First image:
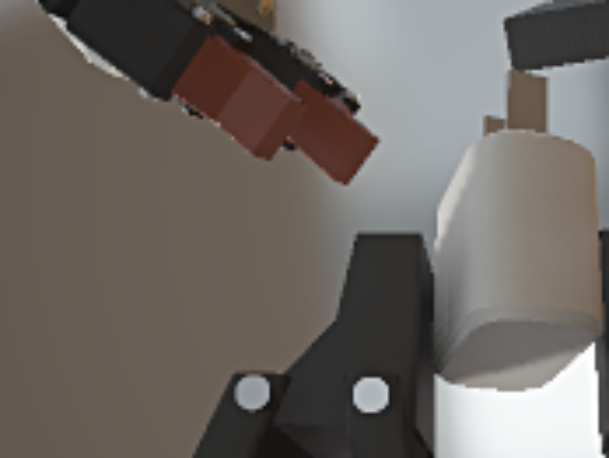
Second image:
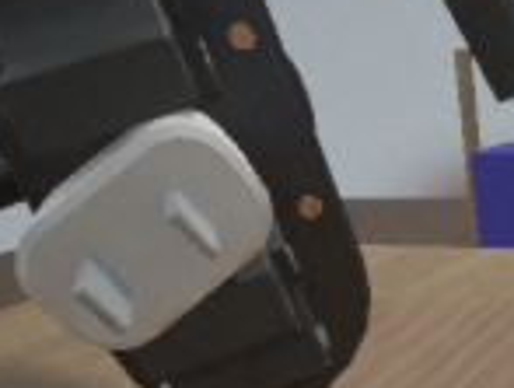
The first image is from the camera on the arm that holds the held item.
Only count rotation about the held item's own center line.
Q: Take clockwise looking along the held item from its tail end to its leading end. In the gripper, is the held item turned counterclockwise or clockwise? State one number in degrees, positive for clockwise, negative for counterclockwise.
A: +19
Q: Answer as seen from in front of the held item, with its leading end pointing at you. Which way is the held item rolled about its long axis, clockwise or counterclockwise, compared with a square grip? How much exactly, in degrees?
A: 19 degrees counterclockwise
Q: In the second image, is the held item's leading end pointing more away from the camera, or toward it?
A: toward
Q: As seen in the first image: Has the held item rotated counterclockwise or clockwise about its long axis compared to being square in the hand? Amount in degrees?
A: 19 degrees clockwise
